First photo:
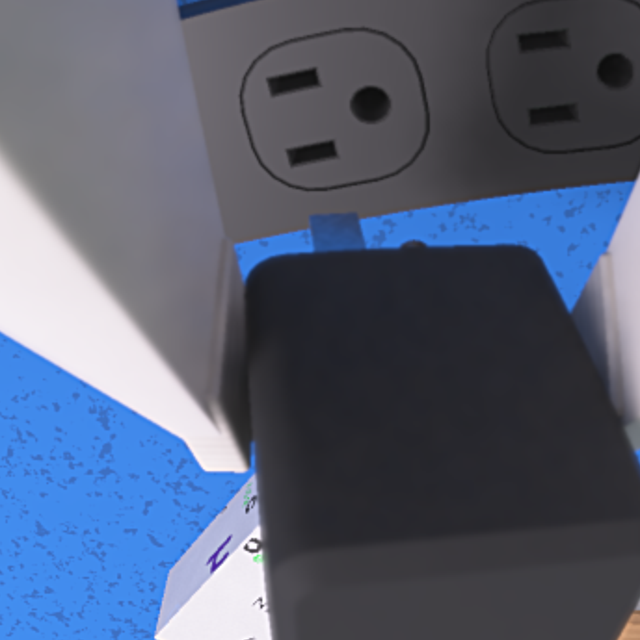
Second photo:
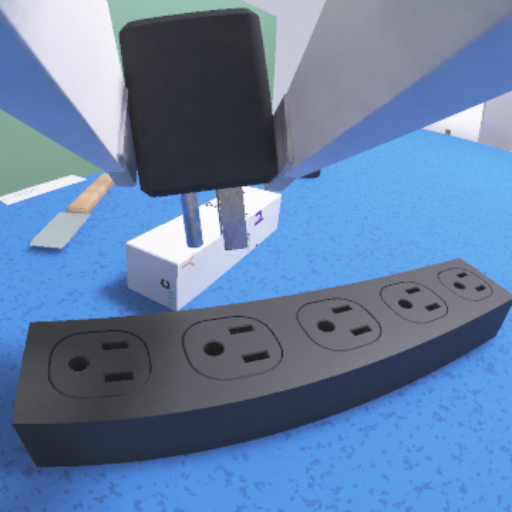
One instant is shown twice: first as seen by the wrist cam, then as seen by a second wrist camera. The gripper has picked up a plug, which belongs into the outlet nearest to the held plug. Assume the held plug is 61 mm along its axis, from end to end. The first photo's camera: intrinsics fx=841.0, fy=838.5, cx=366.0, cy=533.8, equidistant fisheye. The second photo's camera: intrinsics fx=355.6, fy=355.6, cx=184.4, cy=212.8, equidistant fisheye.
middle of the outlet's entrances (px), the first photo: (335, 111)
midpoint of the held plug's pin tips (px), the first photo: (369, 253)
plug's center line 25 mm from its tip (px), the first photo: (400, 374)
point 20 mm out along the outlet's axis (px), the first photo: (328, 150)
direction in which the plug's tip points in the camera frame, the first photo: [-0.14, -0.80, 0.59]
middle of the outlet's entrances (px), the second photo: (232, 345)
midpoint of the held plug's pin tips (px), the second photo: (215, 243)
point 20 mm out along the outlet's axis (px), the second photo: (239, 291)
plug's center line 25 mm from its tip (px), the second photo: (205, 156)
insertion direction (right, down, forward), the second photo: [-0.03, 0.92, 0.38]
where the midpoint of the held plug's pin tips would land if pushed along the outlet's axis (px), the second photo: (209, 319)
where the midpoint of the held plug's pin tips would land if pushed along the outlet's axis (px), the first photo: (371, 182)

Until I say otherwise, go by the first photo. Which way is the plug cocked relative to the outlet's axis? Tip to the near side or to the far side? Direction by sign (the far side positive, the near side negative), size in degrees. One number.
-8

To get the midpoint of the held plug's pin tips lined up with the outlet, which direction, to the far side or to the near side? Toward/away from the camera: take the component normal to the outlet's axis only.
near side

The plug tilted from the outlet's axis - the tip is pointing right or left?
left

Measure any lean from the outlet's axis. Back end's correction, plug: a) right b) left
b

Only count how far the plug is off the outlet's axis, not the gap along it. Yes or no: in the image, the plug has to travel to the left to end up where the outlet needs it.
Yes

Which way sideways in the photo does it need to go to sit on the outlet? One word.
left

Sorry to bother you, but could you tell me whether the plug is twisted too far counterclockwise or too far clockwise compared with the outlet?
Clockwise

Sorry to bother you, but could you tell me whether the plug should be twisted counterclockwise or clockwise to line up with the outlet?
Counterclockwise

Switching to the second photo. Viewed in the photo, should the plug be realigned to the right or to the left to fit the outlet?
Right

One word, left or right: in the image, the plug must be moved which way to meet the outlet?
right

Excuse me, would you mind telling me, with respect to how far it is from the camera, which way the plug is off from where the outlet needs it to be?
Too far from the camera

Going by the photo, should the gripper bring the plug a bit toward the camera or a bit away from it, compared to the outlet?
A bit toward the camera, 11 mm.

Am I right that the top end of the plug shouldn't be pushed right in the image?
No

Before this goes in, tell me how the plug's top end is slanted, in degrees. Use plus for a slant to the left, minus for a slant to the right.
+10°
